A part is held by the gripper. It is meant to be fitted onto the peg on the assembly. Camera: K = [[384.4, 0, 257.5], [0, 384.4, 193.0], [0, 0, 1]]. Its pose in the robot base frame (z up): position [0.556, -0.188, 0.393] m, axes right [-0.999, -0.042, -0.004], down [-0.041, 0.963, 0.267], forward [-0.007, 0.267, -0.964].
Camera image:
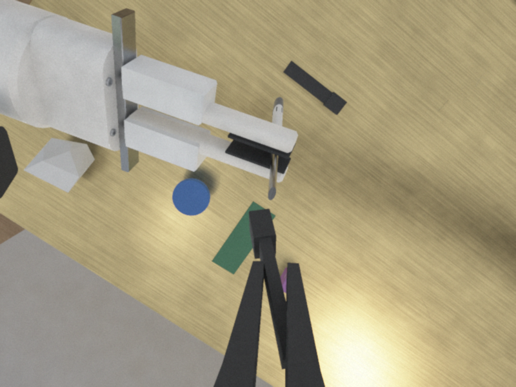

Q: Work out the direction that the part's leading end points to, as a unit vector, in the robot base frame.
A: [0.18, -0.47, -0.86]
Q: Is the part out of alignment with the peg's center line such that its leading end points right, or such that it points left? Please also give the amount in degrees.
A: 13.4° left
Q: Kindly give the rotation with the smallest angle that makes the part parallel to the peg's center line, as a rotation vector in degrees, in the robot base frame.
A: [2, 12, -6]
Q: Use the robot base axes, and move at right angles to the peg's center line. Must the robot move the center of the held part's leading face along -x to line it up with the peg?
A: Yes
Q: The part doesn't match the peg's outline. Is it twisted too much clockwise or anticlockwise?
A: anticlockwise
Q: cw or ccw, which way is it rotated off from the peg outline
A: ccw
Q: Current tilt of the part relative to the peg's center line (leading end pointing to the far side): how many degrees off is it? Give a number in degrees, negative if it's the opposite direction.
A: -1.8
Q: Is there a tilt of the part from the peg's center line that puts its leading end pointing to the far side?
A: No
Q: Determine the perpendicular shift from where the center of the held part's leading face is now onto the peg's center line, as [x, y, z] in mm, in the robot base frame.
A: [-5.0, 0.0, 0.3]
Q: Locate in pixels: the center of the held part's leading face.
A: (259, 220)
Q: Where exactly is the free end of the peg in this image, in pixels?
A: (271, 193)
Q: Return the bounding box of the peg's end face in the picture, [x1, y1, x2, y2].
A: [267, 186, 276, 200]
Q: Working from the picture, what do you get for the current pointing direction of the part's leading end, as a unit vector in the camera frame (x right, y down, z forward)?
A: [-0.16, -0.69, 0.71]
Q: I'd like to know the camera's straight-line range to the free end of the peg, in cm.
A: 19.7 cm
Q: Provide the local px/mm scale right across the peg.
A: 2.0
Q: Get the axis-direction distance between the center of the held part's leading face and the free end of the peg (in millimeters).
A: 20
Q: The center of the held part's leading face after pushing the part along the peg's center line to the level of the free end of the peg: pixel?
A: (262, 193)
